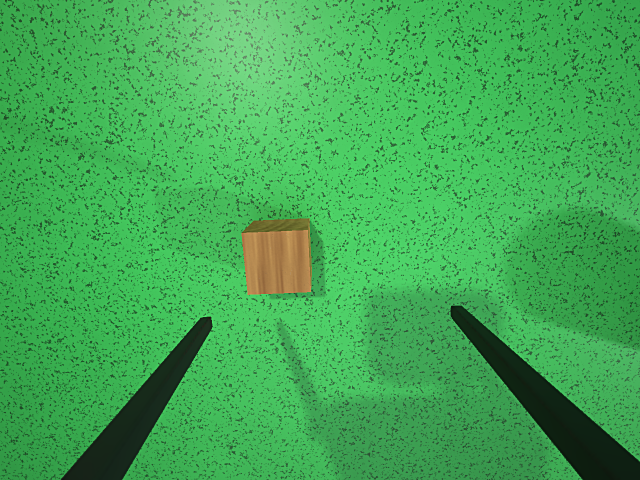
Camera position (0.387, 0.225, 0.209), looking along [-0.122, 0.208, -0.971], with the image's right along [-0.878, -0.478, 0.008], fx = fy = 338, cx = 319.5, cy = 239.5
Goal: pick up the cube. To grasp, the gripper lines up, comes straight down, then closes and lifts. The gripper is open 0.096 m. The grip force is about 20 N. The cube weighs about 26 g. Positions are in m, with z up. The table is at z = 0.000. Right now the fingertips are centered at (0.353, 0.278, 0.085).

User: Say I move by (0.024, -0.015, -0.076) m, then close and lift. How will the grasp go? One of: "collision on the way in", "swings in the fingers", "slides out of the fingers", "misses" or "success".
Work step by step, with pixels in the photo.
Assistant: Open fingertips: (224, 223) and (383, 216)
Their height above the table: 0.008 m
Way in: clear.
The fingers overlap it by 0.027 m from their tips.
They meet a corner or a slope.
That's too steep for friction to hold.
Answer: slides out of the fingers
